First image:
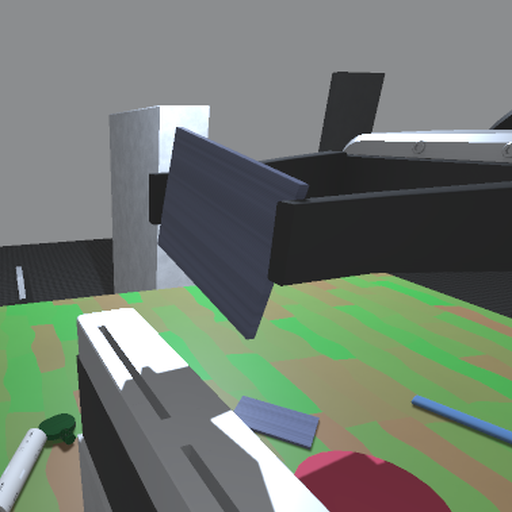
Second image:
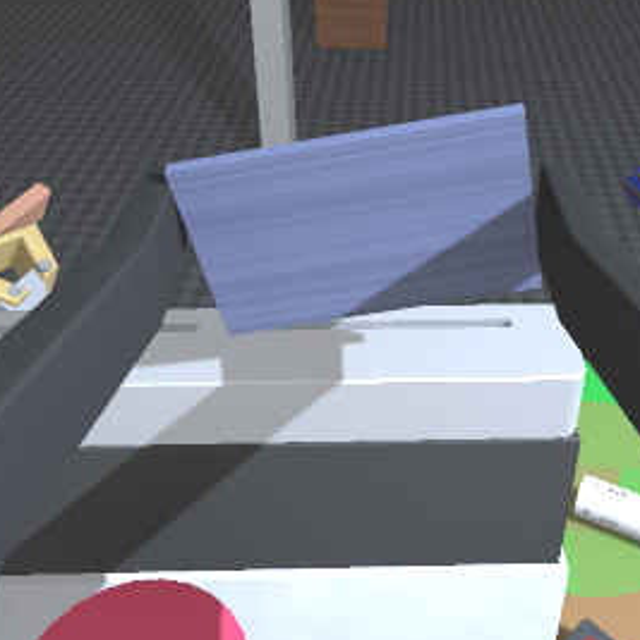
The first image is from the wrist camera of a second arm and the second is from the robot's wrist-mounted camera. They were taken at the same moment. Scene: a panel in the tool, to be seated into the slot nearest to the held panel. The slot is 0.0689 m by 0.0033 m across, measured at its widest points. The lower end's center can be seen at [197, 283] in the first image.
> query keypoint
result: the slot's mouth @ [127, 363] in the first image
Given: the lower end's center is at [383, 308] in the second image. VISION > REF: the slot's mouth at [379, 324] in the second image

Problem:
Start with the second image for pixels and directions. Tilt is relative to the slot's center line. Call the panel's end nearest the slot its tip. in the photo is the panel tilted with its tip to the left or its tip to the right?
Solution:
right

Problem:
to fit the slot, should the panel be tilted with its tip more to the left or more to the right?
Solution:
left

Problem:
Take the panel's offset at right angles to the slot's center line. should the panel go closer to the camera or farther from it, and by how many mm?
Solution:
farther from the camera, 26.8 mm

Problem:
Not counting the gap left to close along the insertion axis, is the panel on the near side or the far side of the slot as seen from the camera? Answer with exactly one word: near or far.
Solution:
near

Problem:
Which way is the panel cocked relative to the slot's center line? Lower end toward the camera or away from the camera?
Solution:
Away

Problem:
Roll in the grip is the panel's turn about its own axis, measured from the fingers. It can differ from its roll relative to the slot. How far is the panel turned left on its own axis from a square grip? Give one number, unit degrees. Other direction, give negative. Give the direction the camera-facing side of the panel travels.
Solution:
-0.4

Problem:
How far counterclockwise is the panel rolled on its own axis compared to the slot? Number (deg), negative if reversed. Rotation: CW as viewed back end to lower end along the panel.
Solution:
0.0
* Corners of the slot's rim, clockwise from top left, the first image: [97, 326], [104, 325], [171, 417], [161, 419]
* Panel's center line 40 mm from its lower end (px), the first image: [225, 165]
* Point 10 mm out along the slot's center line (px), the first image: [126, 338]
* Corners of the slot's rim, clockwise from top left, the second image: [246, 322], [510, 319], [512, 327], [245, 330]
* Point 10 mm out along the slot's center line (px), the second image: [379, 294]
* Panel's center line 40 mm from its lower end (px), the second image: [346, 156]
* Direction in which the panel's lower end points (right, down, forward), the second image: [0.17, 0.80, 0.57]
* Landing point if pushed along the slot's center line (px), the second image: [382, 399]
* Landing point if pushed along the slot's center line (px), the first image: [192, 350]

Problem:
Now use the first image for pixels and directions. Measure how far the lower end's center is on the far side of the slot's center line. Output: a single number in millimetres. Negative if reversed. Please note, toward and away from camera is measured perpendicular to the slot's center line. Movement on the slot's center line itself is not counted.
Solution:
11.2
